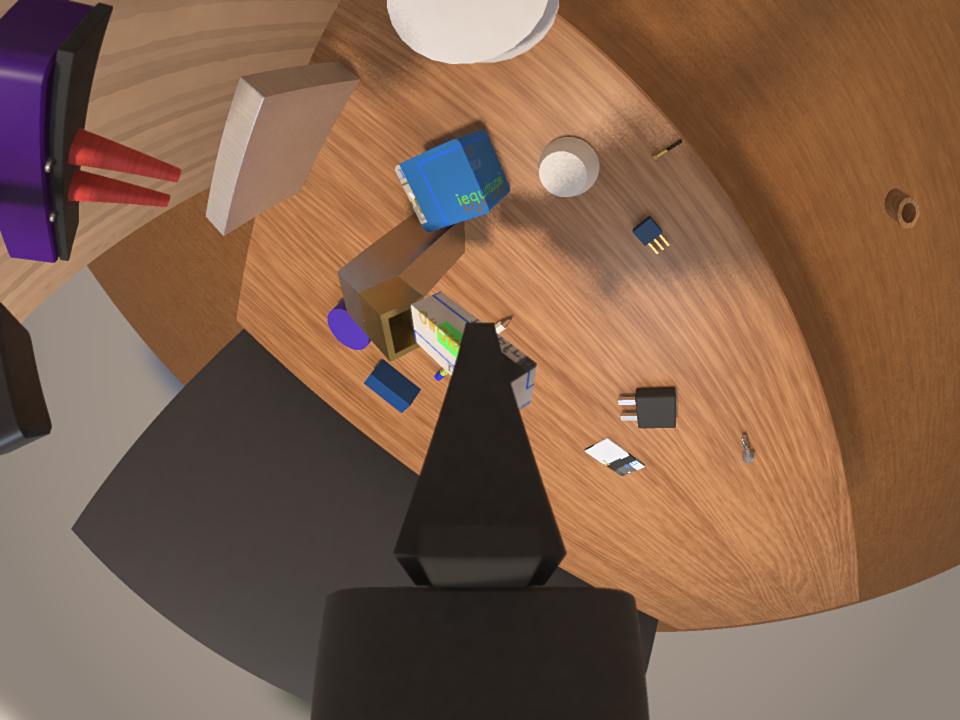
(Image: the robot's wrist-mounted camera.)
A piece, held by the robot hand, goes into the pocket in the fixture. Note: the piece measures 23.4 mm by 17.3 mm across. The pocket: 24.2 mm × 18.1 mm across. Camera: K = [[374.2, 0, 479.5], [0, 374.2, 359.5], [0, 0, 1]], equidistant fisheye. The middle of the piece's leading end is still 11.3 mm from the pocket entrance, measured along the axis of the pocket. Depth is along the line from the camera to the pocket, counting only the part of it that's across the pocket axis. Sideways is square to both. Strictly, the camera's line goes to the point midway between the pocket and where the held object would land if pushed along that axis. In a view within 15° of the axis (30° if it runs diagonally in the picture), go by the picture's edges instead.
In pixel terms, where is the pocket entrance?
(406, 330)
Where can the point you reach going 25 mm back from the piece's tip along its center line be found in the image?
(456, 341)
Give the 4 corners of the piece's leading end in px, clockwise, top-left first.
(411, 304), (438, 292), (441, 327), (416, 339)
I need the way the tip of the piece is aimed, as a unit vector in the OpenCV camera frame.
[-0.63, -0.53, 0.56]
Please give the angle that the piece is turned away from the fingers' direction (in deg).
39
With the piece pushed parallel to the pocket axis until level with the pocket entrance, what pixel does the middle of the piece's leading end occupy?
(415, 306)
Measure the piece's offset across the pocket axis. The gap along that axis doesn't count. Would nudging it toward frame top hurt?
Yes
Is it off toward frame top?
Yes
